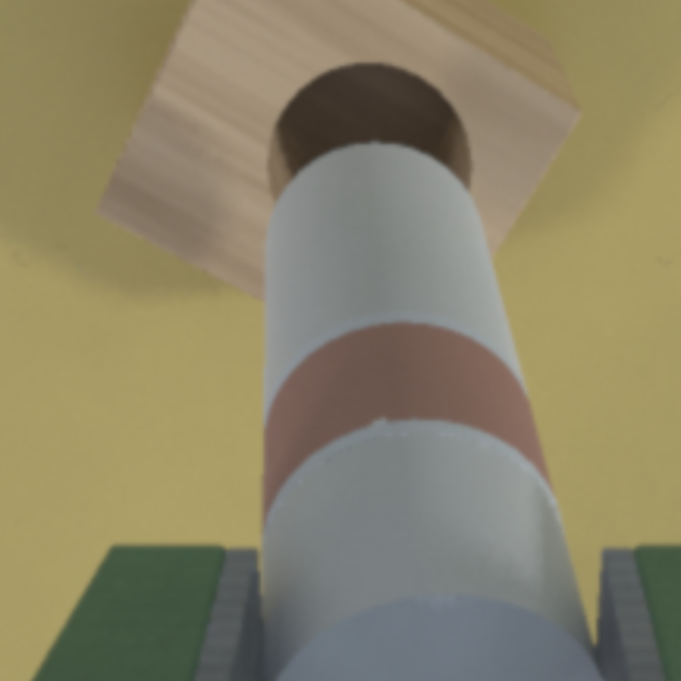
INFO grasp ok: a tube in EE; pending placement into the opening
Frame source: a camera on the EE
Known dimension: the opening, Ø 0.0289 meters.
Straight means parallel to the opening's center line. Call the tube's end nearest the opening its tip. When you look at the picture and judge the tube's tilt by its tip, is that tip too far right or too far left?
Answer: The tip is too far left.

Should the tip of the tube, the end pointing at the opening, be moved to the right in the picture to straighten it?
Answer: Yes

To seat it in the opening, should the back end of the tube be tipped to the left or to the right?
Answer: left

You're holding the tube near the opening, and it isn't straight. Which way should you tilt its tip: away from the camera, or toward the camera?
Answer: away

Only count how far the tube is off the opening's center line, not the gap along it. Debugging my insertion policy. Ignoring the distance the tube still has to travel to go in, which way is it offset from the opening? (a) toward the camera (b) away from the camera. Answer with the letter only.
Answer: b

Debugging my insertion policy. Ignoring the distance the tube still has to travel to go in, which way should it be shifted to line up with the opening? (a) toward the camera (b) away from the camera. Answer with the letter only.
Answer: a

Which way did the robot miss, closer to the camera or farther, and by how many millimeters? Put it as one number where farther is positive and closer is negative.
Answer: +1.1 mm
